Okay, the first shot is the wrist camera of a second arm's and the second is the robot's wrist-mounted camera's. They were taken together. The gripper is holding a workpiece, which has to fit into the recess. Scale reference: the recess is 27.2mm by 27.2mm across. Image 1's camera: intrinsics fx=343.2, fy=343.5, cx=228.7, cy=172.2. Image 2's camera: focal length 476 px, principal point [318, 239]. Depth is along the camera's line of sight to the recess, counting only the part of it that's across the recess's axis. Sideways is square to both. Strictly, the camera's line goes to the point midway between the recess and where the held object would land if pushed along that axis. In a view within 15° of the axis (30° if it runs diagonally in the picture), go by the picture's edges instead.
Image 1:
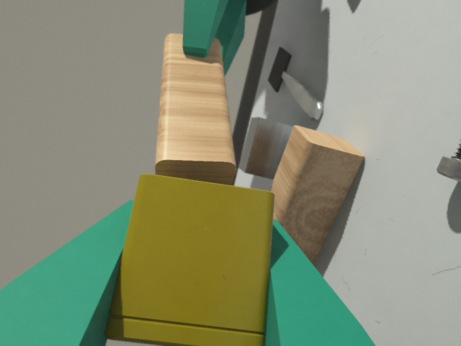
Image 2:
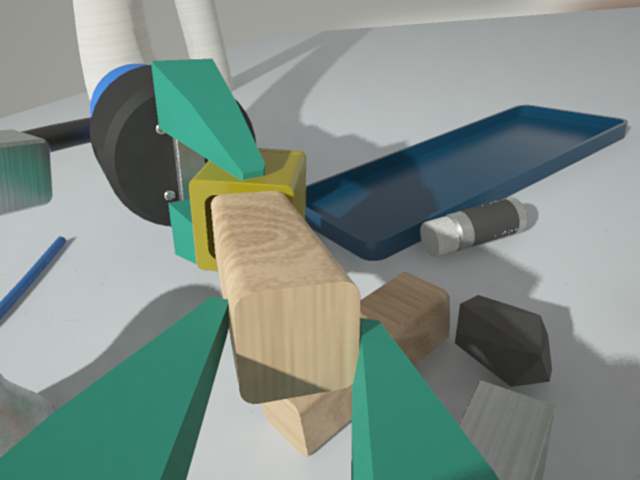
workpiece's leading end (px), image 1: [194, 186]
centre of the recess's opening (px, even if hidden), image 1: [205, 201]
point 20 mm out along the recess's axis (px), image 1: [213, 145]
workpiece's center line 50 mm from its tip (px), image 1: [192, 95]
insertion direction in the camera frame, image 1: [-0.11, 0.92, -0.37]
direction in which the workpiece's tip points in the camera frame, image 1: [0.08, 0.76, -0.64]
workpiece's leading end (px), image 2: [251, 228]
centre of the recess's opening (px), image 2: [242, 230]
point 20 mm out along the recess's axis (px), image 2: [228, 258]
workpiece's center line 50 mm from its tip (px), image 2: [276, 288]
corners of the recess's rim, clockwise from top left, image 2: [203, 193], [279, 199], [279, 265], [208, 259]
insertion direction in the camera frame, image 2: [0.09, -0.47, 0.88]
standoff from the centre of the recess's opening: 5.8 mm
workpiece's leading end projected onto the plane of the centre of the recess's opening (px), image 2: [254, 220]
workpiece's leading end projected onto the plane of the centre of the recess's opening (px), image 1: [191, 203]

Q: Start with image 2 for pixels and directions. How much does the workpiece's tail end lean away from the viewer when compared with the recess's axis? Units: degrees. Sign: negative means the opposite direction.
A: -17

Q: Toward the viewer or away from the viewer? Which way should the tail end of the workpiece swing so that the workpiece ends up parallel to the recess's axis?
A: away

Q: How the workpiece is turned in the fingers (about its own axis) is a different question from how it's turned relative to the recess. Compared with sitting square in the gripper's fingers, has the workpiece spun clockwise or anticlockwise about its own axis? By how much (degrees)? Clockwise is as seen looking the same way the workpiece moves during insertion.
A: anticlockwise, 9 degrees

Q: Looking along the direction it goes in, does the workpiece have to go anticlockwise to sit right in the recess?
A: No

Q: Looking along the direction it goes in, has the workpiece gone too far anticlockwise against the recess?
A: Yes

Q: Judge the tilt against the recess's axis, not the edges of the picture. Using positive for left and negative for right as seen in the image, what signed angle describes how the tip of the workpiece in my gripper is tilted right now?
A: 14°

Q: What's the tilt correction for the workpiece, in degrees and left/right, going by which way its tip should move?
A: 14° right

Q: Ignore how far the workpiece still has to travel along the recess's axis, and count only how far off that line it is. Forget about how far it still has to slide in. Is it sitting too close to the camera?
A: Yes

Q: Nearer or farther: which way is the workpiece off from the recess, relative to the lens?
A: Nearer
